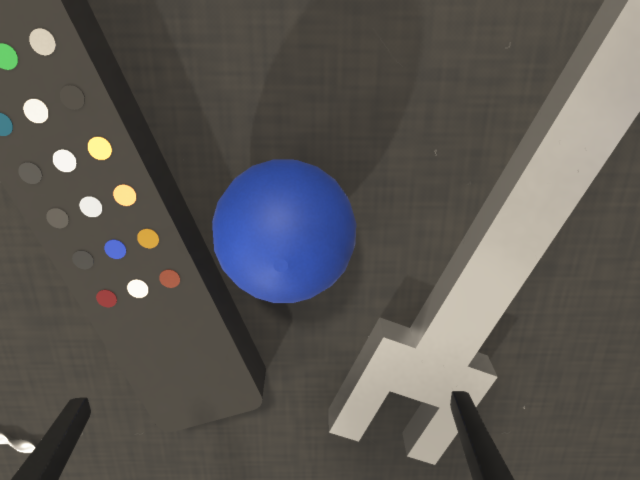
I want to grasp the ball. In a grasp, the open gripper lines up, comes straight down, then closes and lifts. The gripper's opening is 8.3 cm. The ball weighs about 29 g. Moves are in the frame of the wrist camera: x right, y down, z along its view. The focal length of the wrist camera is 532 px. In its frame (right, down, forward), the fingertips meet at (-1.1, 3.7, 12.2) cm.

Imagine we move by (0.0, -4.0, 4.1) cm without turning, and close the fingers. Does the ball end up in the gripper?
Yes
